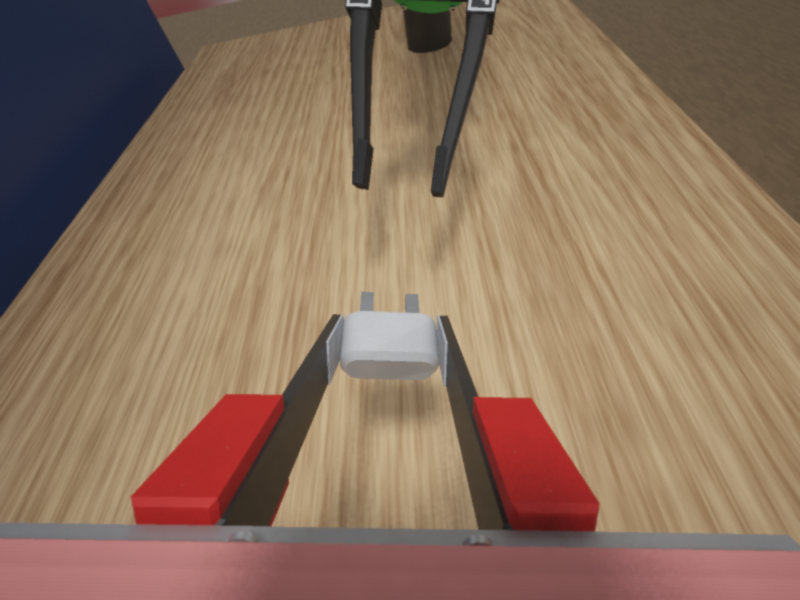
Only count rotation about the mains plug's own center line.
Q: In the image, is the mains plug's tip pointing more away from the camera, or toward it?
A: Away

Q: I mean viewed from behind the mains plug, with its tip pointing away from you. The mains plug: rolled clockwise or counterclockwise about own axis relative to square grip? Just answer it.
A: Clockwise
